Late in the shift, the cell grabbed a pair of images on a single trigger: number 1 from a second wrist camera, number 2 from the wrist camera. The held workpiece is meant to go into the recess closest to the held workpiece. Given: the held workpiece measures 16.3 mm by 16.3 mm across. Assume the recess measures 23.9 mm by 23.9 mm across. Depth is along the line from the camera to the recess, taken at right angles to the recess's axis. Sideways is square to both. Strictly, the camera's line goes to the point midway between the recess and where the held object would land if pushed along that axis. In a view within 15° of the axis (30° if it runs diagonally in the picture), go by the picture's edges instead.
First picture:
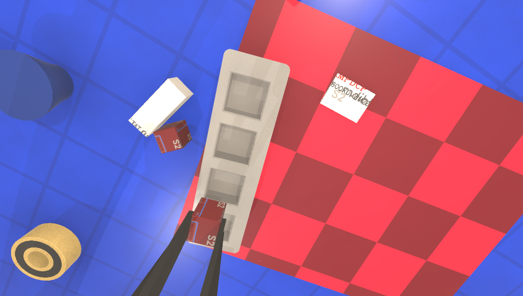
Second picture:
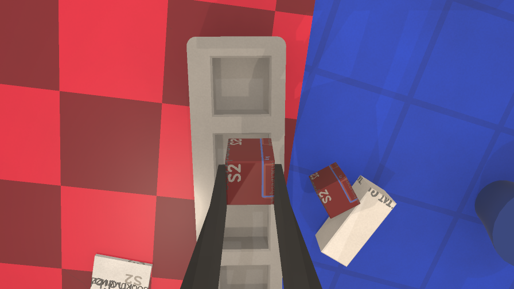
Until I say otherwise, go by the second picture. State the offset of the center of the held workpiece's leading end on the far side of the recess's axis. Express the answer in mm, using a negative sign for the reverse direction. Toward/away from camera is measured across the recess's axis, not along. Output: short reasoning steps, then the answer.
The second picture: leading end at (250, 157), recess at (242, 160)
The first picture: leading end at (211, 211), recess at (224, 187)
Let g be the gap along the axis, d the offset away from the second picture's camera, and s the offset to the right in the second picture
s ≈ 3.2 mm
In the second picture it looks -1.4 mm out along the axis: 0.31 g + 0.95 d - 0.03 s = -1.4
In the first picture it looks 16.3 mm out along the axis: 0.5 g - 0.86 d + 0.04 s = 16.3
Solving: g = 19.2 mm, d = -7.6 mm
Answer: -7.6

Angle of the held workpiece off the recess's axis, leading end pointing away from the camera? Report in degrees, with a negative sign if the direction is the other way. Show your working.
If it were straight, the held workpiece would be seen about 17° from end-on
It's seen about 23° from end-on
Its tail end leans 23 - 17 = 6° further from the camera, so its leading end points nearer to the camera
Answer: -6

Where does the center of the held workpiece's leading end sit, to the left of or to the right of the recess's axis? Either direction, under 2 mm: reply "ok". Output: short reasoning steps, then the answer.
Leading end at (250, 157), recess at (242, 160)
Gap along the axis ≈ 19.2 mm
Pushed straight in, it lands at (249, 144)
Its miss has a component of 7.1 px to the right
Scale that way ≈ 2.26 px/mm
Offset = 7.1 / 2.26 = 3.1 mm
Answer: right

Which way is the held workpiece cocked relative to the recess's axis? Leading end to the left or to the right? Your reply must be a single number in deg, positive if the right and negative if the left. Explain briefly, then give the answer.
Leading end at (250, 157)
20 mm back along its center line: (250, 180)
If it were straight, that would be at (250, 175)
The difference has a component of 0.1 px to the right
At about 2.94 px/mm, that's 0.1 / 2.94 = 0.0 mm
Its tail end leans asin(0.0 / 20) = 0° that way
Answer: 0
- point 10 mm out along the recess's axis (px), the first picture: (221, 195)
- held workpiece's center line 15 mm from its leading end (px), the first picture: (206, 224)
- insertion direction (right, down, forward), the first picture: [0.02, -0.31, 0.95]
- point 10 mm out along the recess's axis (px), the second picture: (241, 168)
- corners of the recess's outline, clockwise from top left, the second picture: (214, 135), (269, 134), (268, 185), (216, 186)
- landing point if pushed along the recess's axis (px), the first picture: (217, 195)
